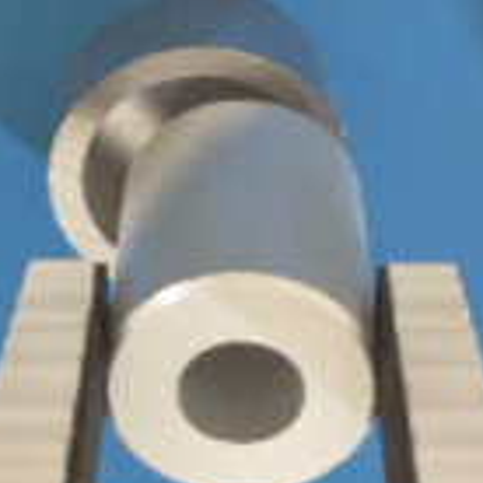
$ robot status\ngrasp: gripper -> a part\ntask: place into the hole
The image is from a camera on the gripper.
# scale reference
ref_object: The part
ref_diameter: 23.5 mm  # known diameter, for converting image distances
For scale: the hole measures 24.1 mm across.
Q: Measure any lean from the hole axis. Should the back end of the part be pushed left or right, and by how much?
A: Right, 3°

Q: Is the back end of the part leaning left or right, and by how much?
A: Left, 3°

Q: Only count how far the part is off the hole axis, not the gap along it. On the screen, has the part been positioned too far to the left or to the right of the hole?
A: It has been positioned too far to the right.

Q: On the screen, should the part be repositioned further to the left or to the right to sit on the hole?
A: It should be repositioned further to the left.

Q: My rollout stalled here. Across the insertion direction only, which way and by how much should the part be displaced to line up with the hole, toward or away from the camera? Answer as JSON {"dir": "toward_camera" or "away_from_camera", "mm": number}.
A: {"dir": "toward_camera", "mm": 0.9}

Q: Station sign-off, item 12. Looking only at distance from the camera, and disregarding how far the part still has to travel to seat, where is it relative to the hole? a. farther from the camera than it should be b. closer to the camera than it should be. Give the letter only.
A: a

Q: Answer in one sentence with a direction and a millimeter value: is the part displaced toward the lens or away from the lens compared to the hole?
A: It is displaced 0.9 mm away from the lens.
